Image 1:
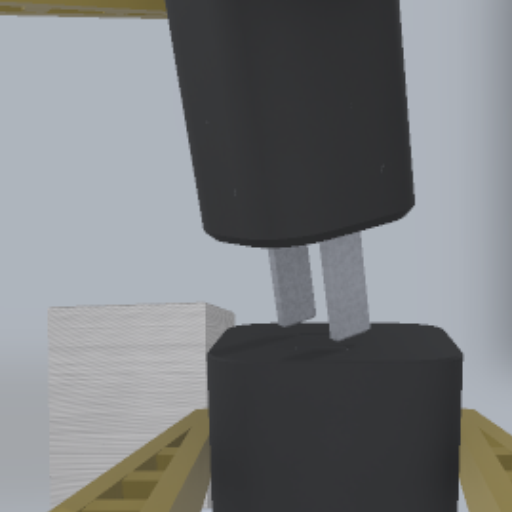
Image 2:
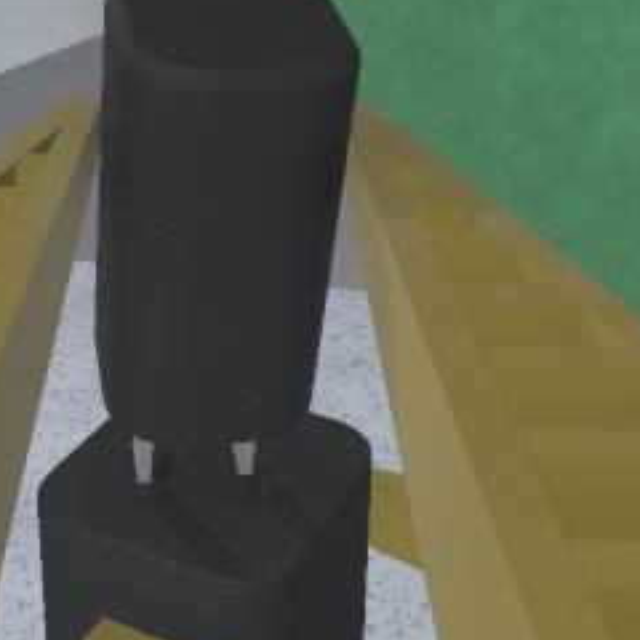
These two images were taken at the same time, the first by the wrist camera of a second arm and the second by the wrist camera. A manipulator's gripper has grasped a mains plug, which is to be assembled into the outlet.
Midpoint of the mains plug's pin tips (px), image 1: (323, 328)
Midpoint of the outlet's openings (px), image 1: (322, 340)
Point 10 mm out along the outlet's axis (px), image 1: (321, 272)
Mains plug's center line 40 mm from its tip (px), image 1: (288, 41)
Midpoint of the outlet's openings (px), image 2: (211, 478)
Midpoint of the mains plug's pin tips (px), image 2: (191, 462)
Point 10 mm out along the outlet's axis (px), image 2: (210, 410)
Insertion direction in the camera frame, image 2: [0.00, 0.94, 0.34]
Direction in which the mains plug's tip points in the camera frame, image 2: [-0.08, 0.87, 0.49]
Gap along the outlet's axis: 1 mm
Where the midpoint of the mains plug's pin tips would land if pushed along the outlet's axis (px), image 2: (191, 471)
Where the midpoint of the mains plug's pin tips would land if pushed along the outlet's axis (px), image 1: (323, 337)
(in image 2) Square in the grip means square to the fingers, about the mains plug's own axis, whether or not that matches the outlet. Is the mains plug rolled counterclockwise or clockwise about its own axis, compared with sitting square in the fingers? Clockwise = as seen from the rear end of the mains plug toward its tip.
Counterclockwise
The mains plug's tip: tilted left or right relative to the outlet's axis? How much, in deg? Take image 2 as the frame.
Left, 4°
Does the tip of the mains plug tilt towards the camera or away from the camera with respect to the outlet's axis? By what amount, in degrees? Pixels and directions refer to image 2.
Away, 10°
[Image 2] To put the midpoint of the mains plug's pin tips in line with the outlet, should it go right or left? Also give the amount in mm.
Right, 3 mm
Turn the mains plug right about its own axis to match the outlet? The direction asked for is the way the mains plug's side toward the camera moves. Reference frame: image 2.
No
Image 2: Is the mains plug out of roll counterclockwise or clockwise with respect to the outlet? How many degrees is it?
Counterclockwise, 39°
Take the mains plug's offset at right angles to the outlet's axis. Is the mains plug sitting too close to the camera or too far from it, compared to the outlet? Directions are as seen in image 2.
Too far
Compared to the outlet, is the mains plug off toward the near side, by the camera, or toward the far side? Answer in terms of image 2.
Toward the far side, 2 mm.
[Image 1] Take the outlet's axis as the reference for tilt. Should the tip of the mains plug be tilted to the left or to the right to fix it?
The tip should be tilted to the left.
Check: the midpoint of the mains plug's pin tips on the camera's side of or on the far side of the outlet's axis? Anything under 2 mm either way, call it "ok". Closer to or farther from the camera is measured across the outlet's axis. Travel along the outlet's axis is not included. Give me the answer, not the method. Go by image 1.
Far side
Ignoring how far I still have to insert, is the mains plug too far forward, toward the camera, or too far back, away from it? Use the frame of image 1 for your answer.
It's too far back.
